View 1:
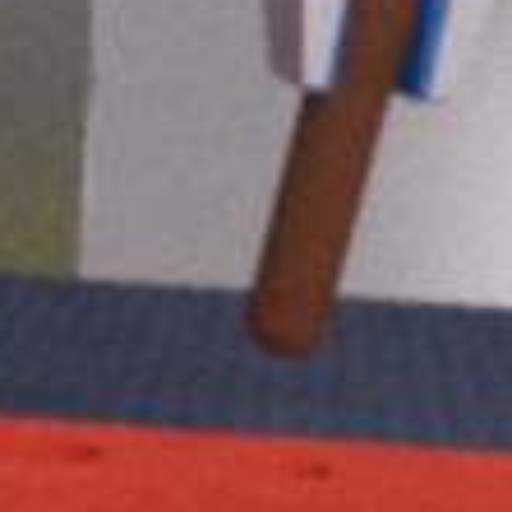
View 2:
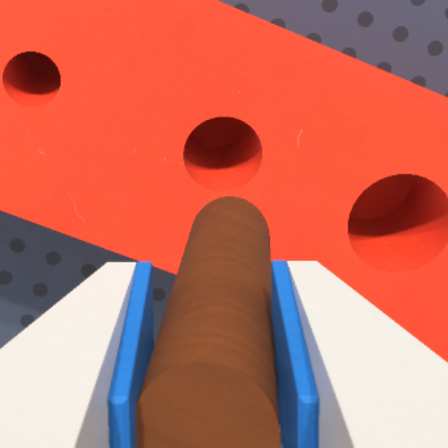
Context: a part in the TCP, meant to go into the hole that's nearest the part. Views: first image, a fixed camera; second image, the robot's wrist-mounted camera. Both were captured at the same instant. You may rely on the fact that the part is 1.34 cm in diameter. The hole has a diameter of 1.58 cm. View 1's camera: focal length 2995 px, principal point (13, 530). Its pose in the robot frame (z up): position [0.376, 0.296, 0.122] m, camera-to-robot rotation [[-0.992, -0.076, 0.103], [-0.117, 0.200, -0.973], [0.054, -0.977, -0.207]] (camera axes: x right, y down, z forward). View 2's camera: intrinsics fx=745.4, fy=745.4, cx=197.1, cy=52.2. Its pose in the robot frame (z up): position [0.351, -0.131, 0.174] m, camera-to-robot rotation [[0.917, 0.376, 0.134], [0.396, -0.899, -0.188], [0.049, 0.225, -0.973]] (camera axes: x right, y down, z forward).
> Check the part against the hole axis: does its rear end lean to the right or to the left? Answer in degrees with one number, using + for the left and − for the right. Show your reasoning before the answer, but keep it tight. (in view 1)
Tip at (276, 355)
50 mm back along its center line: (358, 49)
If it were straight, that would be at (299, 36)
The difference has a component of 60.0 px to the right
At about 6.45 px/mm, that's 60.0 / 6.45 = 9.3 mm
Its rear end leans asin(9.3 / 50) = 11° that way, so its tip points to the left
So: -11
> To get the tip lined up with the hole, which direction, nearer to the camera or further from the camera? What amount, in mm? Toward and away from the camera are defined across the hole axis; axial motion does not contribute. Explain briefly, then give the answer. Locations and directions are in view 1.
View 1: tip at (276, 355), hole at (285, 468)
View 2: tip at (231, 225), hole at (222, 154)
Let g be the gap along the axis, d the offset away from view 1's camera, and s the offset to the right in view 1
s ≈ -2.8 mm
In view 1 it looks 17.8 mm out along the axis: 0.98 g + 0.18 d = 17.8
In view 2 it looks 12.6 mm out along the axis: 0.36 g + 0.76 d - 0.53 s = 12.6
Solving: g = 17.0 mm, d = 6.6 mm
So: nearer, 6.6 mm
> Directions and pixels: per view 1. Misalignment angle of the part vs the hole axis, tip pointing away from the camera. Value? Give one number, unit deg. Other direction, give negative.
7
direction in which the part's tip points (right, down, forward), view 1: [-0.23, 0.92, 0.33]
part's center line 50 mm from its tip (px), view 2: (215, 352)
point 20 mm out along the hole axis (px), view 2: (232, 196)
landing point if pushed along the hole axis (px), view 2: (223, 187)
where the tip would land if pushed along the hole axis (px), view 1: (268, 460)
